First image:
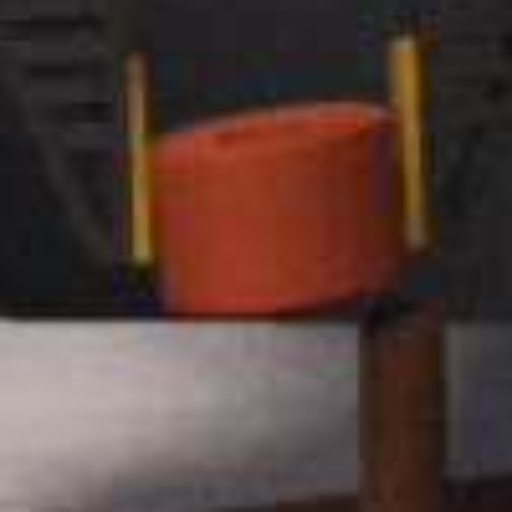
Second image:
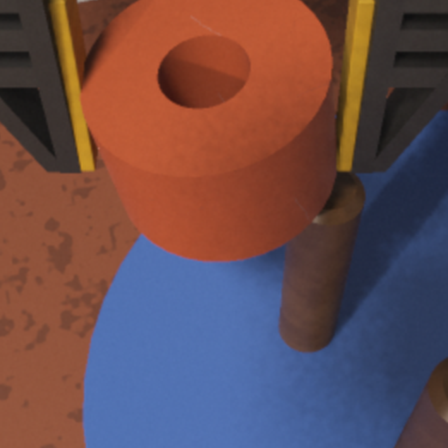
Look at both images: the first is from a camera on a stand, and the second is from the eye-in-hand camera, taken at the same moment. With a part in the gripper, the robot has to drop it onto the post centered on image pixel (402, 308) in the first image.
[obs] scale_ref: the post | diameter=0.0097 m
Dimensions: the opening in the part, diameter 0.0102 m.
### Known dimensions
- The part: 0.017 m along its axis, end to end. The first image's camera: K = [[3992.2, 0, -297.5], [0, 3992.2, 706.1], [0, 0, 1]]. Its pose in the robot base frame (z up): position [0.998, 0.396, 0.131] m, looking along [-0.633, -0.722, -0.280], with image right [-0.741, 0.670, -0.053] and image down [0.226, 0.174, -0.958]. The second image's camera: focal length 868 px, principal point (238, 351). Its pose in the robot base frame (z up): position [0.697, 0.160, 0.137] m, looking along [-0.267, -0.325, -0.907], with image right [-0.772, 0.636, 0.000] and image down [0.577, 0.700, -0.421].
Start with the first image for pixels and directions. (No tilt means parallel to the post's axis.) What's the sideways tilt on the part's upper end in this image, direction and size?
Left, 7°
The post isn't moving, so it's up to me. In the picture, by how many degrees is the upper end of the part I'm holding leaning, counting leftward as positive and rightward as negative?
7°
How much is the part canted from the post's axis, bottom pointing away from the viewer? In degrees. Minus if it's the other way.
2
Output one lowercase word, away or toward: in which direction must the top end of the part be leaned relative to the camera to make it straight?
away
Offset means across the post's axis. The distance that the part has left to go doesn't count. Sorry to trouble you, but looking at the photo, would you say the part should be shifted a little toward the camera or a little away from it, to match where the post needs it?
away
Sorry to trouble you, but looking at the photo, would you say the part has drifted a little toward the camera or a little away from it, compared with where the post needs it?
toward
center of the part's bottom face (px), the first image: (285, 283)
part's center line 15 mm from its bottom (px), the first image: (266, 152)
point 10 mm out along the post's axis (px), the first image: (402, 219)
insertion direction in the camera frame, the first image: [0.05, 0.96, 0.28]
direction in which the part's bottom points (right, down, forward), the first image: [0.18, 0.94, 0.28]
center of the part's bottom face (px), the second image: (226, 168)
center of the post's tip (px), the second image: (329, 187)
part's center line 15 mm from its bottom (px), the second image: (207, 85)
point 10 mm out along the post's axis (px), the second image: (337, 137)
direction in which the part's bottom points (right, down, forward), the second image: [0.13, 0.41, 0.90]
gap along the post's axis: 0.35 cm
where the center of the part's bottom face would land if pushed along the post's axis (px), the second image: (227, 185)
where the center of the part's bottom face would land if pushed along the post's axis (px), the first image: (285, 314)
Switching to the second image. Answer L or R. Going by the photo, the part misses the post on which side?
L
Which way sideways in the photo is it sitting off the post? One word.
left
